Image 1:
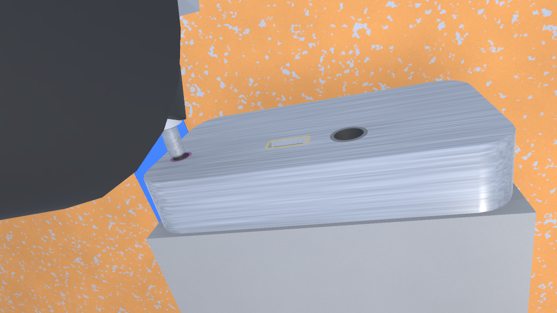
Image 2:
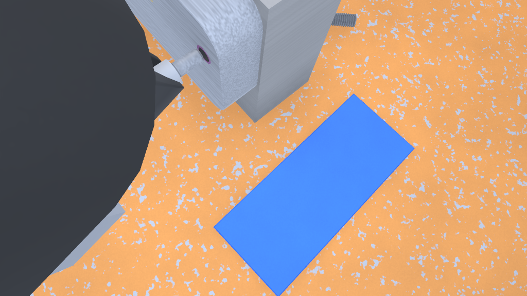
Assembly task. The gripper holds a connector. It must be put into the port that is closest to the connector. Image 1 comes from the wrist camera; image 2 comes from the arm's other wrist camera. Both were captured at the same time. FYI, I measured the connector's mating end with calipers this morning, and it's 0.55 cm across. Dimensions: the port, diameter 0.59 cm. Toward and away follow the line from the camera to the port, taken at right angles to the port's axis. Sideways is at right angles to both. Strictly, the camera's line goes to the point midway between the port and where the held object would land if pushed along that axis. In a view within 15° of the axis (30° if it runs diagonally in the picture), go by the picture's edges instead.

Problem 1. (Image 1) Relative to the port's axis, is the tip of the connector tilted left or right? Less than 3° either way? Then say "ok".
ok
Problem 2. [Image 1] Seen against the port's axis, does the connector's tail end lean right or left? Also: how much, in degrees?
right, 1°
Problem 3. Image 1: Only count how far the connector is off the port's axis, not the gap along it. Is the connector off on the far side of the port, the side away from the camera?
No
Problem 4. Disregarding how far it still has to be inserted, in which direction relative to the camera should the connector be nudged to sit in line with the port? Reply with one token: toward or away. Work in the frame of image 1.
away
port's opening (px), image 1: (181, 156)
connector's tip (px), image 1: (178, 155)
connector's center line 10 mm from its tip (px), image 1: (168, 127)
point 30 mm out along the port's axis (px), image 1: (149, 71)
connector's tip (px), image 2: (200, 54)
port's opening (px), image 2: (203, 54)
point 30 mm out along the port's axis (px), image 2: (132, 103)
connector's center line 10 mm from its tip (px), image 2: (176, 70)
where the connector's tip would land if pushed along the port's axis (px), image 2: (203, 52)
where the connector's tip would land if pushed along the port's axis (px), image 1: (179, 158)
